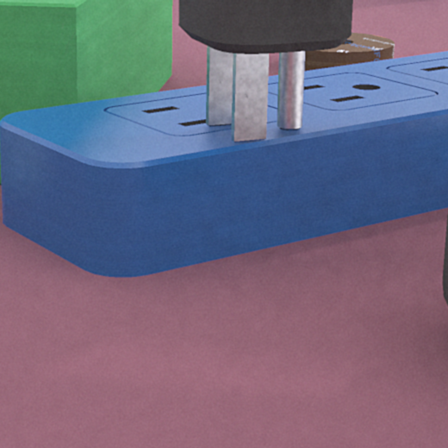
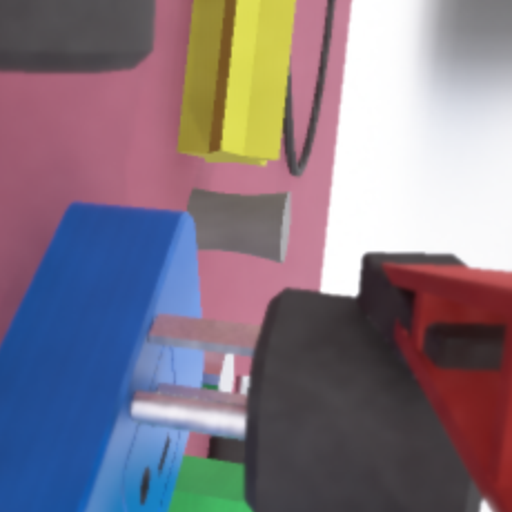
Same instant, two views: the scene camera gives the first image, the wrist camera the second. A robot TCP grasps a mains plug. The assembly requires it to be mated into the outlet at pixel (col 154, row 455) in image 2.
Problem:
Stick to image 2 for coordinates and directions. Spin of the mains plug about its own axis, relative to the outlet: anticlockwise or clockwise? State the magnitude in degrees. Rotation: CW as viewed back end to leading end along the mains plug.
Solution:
14° clockwise
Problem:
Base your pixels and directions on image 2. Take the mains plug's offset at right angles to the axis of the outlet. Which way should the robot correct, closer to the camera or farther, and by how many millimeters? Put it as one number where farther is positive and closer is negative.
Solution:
+15.2 mm
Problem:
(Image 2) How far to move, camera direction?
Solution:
15.2 mm away from the camera.
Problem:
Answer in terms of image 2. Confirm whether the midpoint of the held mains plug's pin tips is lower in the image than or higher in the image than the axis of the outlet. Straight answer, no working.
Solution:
higher
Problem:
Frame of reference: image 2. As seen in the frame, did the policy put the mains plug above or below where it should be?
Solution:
Above
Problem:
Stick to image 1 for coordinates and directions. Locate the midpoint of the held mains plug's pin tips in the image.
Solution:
(260, 130)
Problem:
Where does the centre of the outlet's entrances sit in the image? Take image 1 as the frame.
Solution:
(200, 112)
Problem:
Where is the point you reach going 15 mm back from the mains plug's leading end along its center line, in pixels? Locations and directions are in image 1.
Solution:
(263, 51)
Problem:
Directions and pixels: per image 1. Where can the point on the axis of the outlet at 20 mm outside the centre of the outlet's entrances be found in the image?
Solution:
(201, 11)
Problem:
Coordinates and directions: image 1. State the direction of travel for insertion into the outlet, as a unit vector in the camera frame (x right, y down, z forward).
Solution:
[0.00, 0.94, 0.33]
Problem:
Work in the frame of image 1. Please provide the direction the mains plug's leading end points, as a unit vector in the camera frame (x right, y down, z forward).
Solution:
[0.00, 0.94, 0.33]
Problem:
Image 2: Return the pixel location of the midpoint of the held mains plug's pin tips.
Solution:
(143, 382)
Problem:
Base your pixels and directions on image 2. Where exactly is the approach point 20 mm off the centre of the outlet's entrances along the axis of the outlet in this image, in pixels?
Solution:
(279, 476)
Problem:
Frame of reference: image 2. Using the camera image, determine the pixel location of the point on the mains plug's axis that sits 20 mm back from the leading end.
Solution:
(279, 401)
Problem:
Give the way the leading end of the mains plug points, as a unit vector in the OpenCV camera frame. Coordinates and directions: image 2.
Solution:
[-0.95, -0.10, 0.30]
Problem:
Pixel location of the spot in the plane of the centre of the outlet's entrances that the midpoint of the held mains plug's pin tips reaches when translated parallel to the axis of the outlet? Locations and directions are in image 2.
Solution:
(142, 382)
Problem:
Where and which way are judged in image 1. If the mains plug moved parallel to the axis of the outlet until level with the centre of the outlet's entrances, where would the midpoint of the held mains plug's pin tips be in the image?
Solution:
(260, 131)
